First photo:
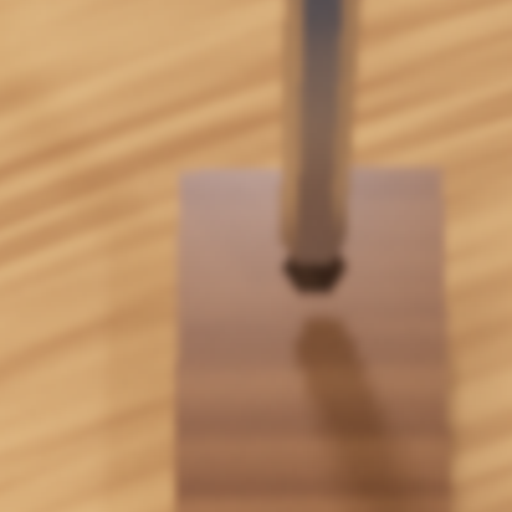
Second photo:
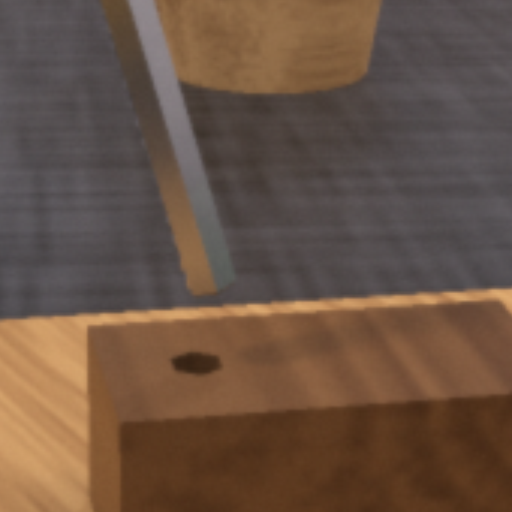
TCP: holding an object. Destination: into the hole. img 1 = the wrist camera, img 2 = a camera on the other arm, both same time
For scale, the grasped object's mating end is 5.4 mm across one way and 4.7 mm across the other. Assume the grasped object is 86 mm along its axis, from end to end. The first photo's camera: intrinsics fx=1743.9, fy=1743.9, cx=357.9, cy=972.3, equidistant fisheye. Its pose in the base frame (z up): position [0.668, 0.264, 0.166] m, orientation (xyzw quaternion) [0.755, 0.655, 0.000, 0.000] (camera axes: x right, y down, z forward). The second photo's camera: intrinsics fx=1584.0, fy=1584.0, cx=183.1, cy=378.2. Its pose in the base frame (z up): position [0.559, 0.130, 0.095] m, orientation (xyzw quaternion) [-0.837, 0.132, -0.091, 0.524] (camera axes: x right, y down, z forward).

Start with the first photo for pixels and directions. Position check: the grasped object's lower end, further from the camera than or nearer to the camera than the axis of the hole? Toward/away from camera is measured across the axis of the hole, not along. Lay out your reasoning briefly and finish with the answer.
The first photo: leading end at (312, 244), hole at (314, 267)
The second photo: leading end at (213, 286), hole at (196, 363)
Let g be the gap along the axis, d the offset away from the first photo's camera, and s the offset to the right in the first photo
s ≈ 0.0 mm
In the first photo it looks 1.9 mm out along the axis: 0.39 g + 0.92 d = 1.9
In the second photo it looks 7.7 mm out along the axis: 0.9 g - 0.11 d + 0.41 s = 7.7
Solving: g = 8.4 mm, d = -1.5 mm
Answer: Nearer
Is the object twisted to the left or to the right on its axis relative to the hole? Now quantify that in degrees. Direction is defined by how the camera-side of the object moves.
0 degrees
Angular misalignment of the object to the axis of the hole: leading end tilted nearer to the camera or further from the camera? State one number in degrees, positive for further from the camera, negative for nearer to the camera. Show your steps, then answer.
If it were straight, the object would be seen about 24° from end-on
It's seen about 41° from end-on
Its top leans 41 - 24 = 17° further from the camera, so its leading end points nearer to the camera
Answer: -17
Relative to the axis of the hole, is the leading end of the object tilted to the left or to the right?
Left
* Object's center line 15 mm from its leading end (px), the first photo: (317, 116)
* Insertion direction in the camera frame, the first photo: [0.00, 0.00, 1.00]
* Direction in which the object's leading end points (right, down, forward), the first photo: [-0.05, 0.29, 0.96]
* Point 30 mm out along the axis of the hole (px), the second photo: (202, 74)
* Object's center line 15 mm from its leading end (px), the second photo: (171, 148)
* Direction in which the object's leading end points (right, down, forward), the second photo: [0.28, 0.86, 0.42]
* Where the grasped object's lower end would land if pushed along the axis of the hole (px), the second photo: (211, 362)
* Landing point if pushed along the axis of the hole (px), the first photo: (315, 283)
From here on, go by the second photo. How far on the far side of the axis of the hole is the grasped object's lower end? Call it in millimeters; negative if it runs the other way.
0.4
